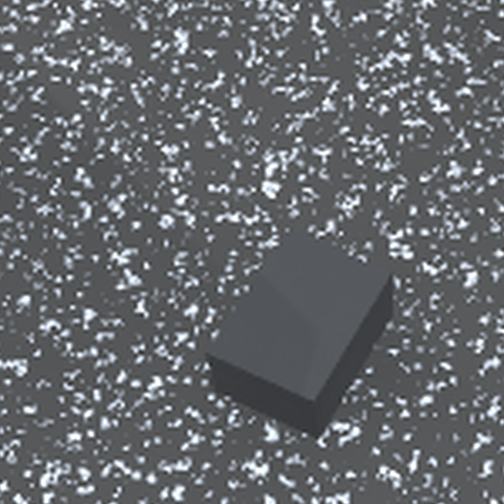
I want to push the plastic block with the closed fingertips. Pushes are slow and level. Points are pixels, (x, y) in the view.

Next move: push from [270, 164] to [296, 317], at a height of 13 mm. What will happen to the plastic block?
It slides along with almost no turn.
